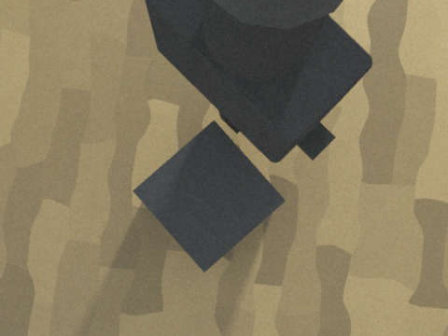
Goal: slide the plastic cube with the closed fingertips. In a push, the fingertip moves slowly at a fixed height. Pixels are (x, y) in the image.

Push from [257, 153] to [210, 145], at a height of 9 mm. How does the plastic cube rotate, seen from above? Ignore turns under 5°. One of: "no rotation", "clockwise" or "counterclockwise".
counterclockwise
